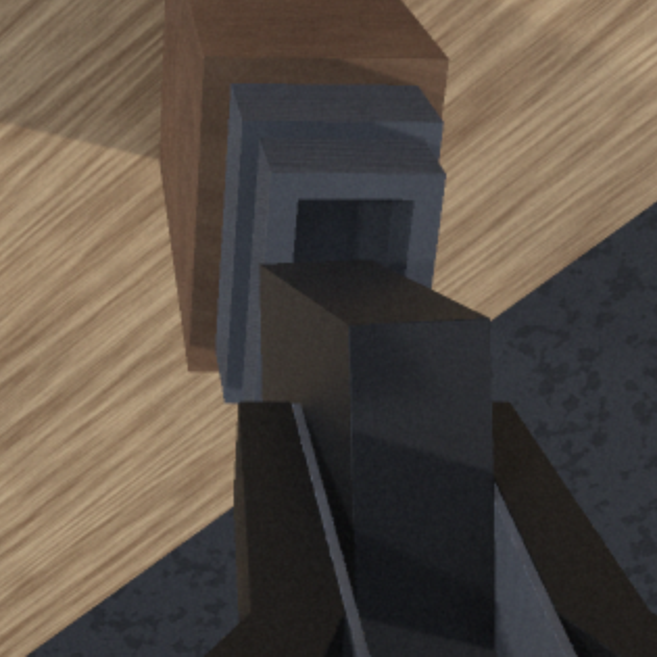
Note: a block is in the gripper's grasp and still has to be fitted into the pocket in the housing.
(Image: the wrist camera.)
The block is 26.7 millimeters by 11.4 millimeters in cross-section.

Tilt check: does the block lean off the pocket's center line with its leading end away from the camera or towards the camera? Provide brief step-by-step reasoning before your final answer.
Leading end at (317, 395)
20 mm back along its center line: (393, 465)
If it were straight, that would be at (362, 546)
The difference has a component of 56.9 px towards the camera
At about 9.57 px/mm, that's 56.9 / 9.57 = 5.9 mm
Its rear end leans asin(5.9 / 20) = 17° that way, so its leading end points away from the camera
Final answer: Away

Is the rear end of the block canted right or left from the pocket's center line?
Right

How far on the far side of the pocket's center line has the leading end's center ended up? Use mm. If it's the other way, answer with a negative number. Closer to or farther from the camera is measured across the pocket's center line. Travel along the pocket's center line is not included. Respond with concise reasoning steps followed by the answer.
Leading end at (317, 395), pocket at (344, 311)
Gap along the axis ≈ 12.0 mm
Pushed straight in, it lands at (297, 326)
Its miss has a component of 0.6 px away from the camera
Scale that way ≈ 7.8 px/mm
Offset = 0.6 / 7.8 = 0.1 mm
Final answer: 0.1

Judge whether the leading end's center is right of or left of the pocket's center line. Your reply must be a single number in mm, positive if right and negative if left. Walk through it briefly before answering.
Leading end at (317, 395), pocket at (344, 311)
Gap along the axis ≈ 12.0 mm
Pushed straight in, it lands at (297, 326)
Its miss has a component of 49.7 px left
Scale that way ≈ 9.23 px/mm
Offset = 49.7 / 9.23 = 5.4 mm
Final answer: -5.4

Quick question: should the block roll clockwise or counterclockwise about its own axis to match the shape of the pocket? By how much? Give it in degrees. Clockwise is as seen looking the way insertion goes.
Clockwise, 1 degree
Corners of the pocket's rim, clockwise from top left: (297, 198), (414, 199), (388, 417), (280, 416)
